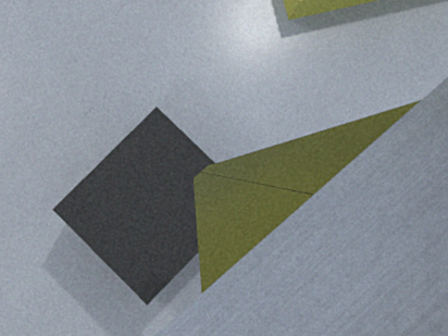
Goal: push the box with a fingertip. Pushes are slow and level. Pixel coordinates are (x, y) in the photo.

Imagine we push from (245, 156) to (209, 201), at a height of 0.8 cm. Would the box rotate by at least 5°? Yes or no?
Yes

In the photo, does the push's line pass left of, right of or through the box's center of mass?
Right of it

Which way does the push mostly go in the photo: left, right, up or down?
down
